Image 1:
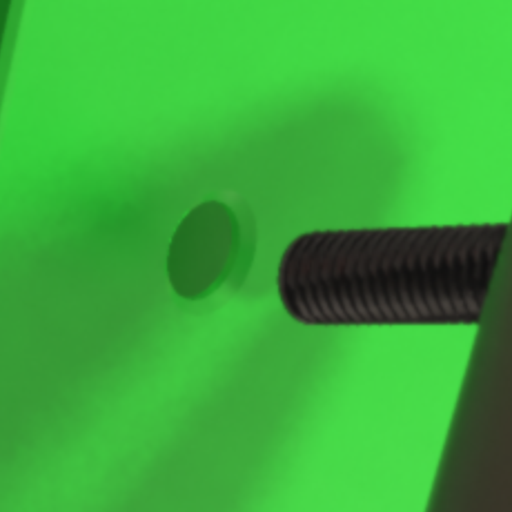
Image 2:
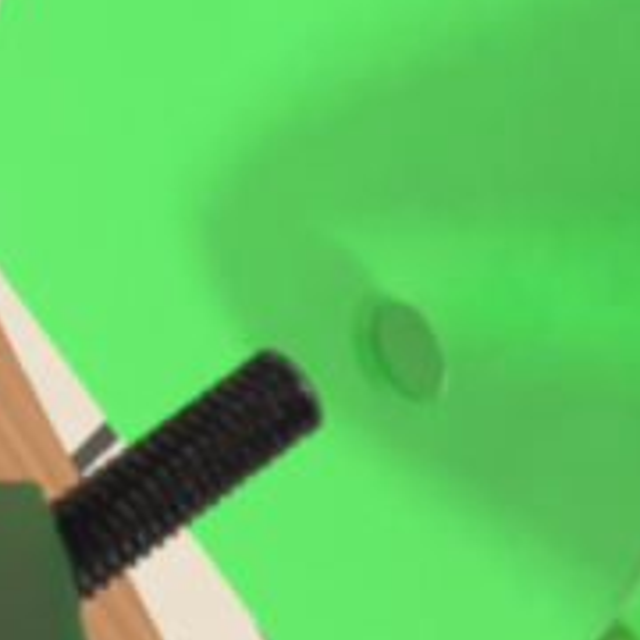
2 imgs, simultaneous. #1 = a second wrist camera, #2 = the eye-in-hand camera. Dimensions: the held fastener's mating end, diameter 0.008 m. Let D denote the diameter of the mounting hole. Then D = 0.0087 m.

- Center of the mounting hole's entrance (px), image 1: [212, 252]
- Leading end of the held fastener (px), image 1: [309, 278]
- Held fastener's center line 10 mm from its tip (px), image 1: [396, 275]
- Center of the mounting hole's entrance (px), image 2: [397, 355]
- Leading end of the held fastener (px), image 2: [291, 388]
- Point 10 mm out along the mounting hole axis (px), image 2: [301, 396]
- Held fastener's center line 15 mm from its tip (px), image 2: [143, 496]
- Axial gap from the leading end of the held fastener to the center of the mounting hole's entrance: 10 mm
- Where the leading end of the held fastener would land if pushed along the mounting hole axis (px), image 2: [389, 346]
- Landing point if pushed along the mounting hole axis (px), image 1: [220, 252]

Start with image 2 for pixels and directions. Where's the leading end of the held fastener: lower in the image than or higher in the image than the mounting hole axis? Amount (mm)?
1 mm higher

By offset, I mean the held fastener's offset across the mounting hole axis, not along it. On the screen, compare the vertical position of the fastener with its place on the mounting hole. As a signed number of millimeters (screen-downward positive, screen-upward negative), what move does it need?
+1 mm

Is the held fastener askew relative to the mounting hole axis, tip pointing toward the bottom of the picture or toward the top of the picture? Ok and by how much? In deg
12 deg up

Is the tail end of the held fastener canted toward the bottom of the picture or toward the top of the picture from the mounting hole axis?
Down

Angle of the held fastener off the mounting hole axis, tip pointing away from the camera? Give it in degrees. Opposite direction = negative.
-9
